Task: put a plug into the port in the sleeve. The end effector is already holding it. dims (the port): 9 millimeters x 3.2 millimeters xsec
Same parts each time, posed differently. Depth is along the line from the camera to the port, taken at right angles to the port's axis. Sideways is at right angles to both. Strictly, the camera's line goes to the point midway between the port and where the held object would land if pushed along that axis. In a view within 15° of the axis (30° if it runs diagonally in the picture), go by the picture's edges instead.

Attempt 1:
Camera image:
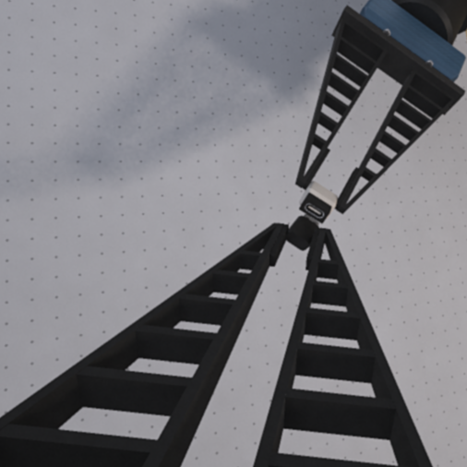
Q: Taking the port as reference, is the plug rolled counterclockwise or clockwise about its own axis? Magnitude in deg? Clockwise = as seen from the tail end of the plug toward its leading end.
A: clockwise, 1 deg
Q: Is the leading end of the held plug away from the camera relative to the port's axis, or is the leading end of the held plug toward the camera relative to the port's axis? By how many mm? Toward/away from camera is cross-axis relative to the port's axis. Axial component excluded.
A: away, 2.4 mm
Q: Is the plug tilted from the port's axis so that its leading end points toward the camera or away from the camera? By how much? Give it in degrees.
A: away, 1 deg
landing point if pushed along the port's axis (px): (313, 215)

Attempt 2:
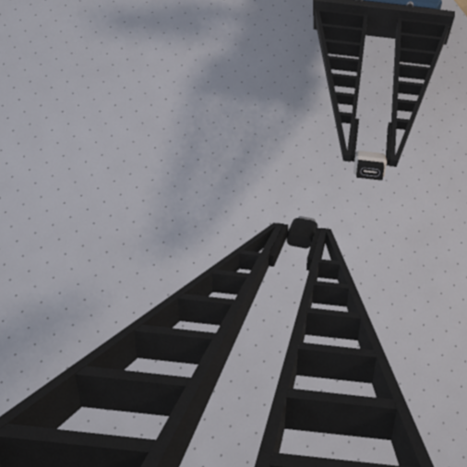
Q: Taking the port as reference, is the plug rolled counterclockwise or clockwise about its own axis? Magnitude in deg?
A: clockwise, 5 deg
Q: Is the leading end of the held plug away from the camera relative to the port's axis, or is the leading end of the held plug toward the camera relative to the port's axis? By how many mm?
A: away, 21.6 mm
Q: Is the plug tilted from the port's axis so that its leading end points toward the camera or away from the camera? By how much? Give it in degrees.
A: away, 2 deg
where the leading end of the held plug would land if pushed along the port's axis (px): (313, 203)

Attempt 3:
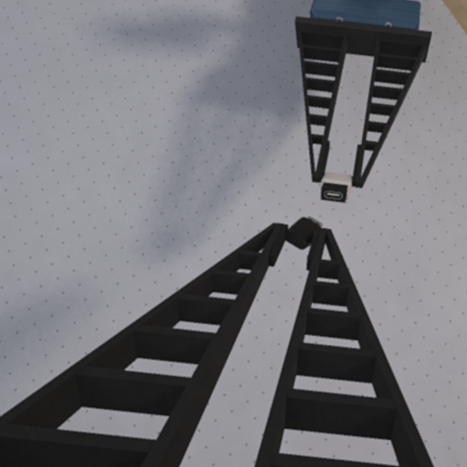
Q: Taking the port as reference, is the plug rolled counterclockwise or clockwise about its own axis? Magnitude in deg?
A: clockwise, 22 deg
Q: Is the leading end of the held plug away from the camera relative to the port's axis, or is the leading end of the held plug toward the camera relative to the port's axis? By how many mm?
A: away, 3.3 mm
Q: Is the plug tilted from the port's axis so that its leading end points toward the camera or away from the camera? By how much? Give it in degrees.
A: away, 3 deg
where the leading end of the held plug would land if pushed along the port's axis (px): (324, 198)

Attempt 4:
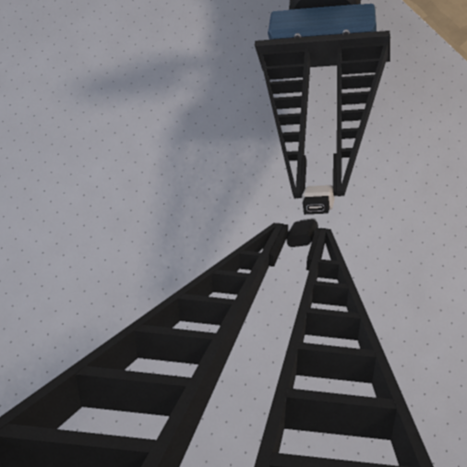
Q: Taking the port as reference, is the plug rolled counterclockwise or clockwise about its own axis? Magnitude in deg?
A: counterclockwise, 4 deg
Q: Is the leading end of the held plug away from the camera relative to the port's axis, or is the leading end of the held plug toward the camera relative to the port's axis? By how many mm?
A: toward, 3.7 mm
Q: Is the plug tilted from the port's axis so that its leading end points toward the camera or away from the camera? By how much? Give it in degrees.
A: away, 5 deg
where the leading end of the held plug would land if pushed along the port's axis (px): (315, 200)

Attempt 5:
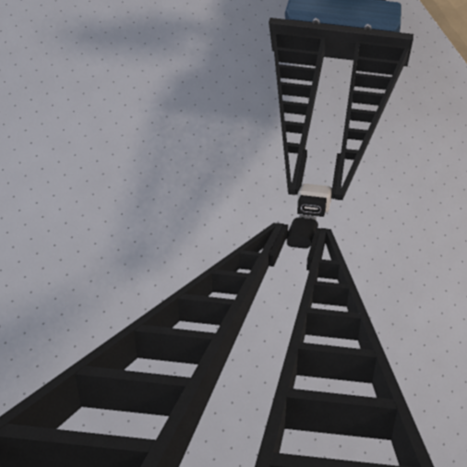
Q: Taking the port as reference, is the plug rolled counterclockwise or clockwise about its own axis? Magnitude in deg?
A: 0 deg
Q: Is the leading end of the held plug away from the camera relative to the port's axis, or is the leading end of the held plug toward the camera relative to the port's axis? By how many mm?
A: 0.0 mm
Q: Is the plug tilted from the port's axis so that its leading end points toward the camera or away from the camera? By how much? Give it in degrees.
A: 0 deg
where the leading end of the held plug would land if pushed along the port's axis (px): (311, 208)
